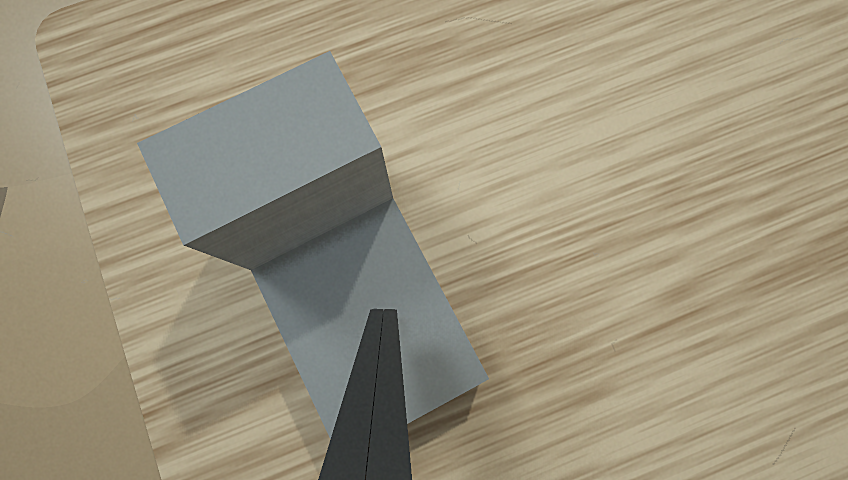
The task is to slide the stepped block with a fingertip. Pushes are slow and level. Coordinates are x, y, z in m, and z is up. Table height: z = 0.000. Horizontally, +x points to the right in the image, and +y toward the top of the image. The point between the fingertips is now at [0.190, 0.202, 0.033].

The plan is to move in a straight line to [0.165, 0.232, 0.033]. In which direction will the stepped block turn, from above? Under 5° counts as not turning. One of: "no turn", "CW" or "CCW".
no turn
